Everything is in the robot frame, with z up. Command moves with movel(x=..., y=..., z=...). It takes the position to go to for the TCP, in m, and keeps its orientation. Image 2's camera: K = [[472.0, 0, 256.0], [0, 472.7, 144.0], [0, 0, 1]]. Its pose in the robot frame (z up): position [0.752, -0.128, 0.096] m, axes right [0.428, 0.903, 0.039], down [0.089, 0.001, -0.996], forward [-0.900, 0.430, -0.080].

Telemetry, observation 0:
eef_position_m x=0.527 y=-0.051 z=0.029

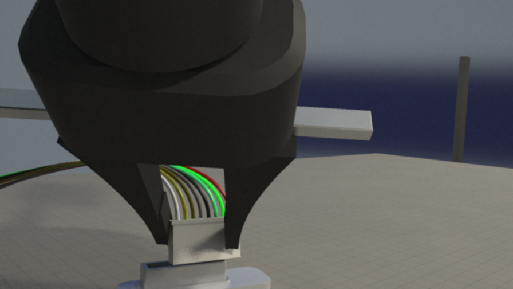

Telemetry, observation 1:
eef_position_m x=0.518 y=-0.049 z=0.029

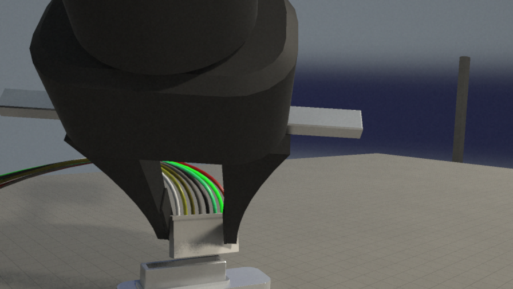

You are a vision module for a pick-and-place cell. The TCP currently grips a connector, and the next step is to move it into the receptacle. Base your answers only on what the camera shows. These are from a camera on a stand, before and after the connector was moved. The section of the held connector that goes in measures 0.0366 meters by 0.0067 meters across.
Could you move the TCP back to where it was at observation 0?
movel(x=0.527, y=-0.051, z=0.029)
